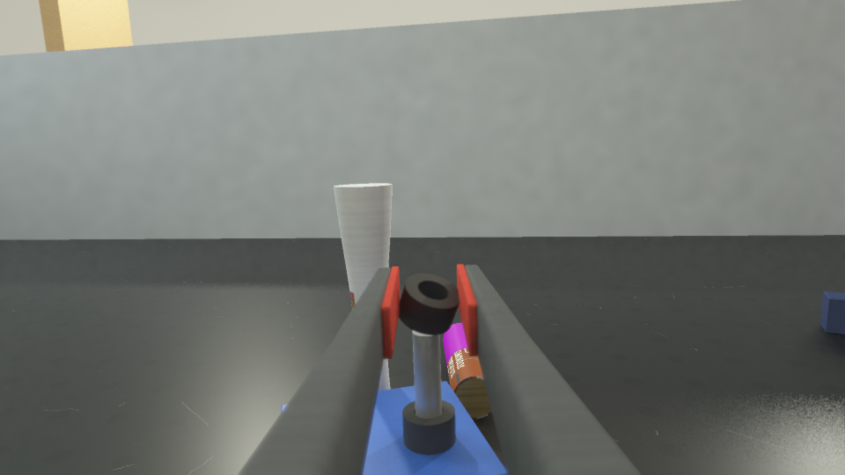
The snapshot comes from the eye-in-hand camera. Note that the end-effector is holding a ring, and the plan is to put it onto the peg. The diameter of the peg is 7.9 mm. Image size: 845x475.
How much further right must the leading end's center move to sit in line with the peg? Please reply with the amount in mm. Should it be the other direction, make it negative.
0

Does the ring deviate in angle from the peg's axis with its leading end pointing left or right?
left

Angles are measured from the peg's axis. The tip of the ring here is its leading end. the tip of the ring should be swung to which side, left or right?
right

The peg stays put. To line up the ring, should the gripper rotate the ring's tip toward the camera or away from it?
Rotate the tip 19° toward the camera.

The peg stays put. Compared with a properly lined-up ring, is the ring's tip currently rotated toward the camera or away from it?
The tip is rotated 19° away from the camera.

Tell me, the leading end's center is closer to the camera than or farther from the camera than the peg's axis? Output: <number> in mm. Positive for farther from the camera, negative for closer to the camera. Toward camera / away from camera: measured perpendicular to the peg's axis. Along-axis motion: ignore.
-4

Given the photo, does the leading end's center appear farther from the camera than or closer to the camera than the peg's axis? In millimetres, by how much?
closer, 4 mm
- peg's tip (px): (426, 331)
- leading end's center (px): (424, 317)
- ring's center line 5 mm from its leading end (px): (429, 302)
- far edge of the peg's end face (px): (425, 326)
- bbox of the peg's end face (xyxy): [412, 326, 439, 336]
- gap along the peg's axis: 6 mm
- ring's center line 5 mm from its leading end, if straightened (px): (423, 299)
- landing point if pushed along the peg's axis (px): (424, 336)
